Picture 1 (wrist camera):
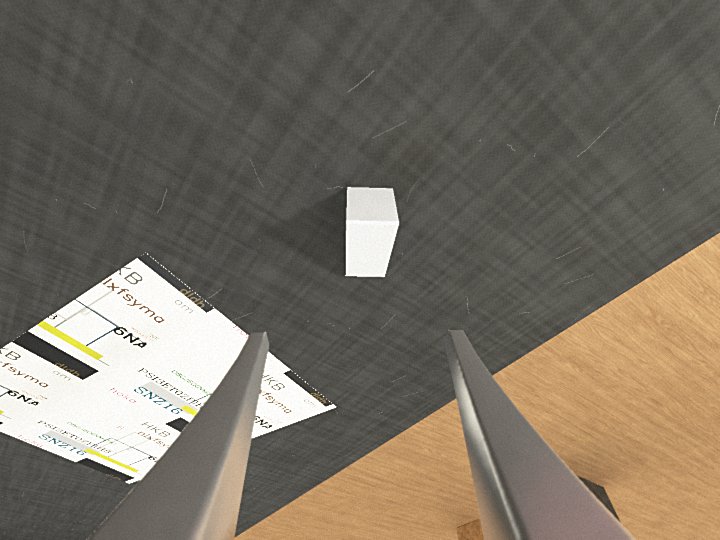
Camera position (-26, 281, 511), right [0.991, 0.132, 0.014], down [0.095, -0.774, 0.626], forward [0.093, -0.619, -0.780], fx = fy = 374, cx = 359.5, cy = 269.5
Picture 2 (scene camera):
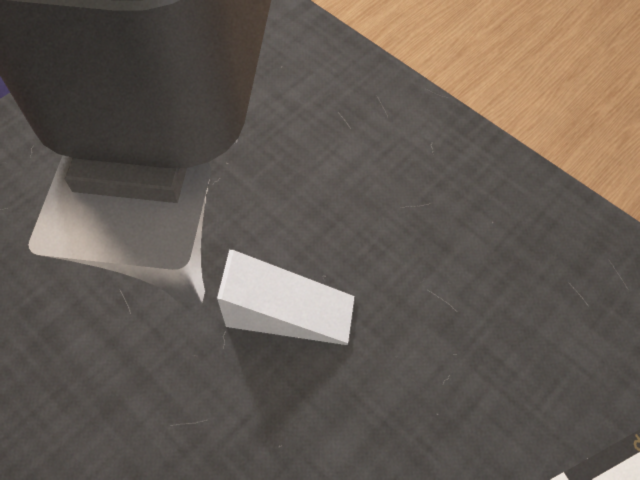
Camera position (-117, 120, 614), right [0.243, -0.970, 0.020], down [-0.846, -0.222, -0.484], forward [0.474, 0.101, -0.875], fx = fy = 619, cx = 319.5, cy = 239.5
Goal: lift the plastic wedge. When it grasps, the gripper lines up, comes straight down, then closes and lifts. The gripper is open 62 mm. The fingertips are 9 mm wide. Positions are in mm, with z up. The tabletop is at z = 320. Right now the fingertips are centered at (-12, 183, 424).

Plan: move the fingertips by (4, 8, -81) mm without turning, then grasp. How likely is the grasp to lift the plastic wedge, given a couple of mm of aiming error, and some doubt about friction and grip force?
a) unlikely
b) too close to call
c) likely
c

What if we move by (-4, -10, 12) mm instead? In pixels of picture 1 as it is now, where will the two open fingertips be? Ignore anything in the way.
(250, 382) and (433, 380)

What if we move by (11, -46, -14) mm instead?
(299, 383) and (435, 381)

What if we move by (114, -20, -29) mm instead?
(525, 338) and (657, 336)

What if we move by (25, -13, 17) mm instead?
(335, 407) and (517, 404)

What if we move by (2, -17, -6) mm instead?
(276, 355) and (436, 353)

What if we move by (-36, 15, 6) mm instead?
(142, 310) and (349, 307)

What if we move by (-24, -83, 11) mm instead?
(214, 472) and (350, 470)

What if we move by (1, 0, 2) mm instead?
(268, 343) and (449, 340)
